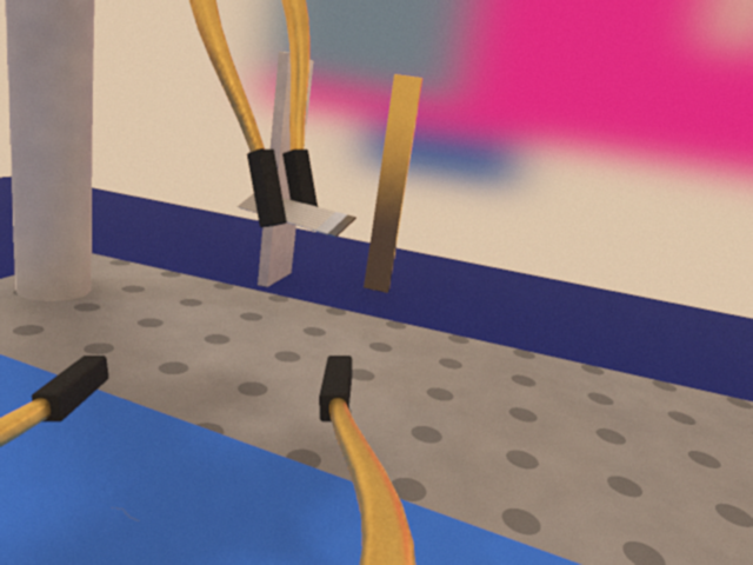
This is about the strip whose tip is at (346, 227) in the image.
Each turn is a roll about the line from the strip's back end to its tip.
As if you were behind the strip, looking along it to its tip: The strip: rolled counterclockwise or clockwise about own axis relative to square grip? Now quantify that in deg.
clockwise, 31°
